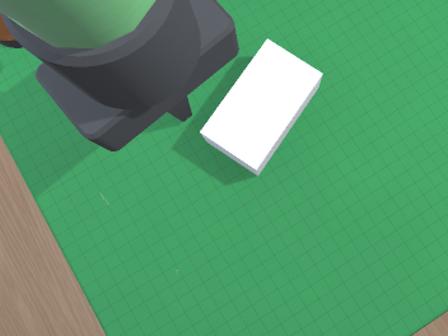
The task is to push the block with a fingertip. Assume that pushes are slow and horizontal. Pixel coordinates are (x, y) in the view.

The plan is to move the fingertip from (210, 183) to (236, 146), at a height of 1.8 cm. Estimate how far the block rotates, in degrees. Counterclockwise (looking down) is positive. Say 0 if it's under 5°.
0
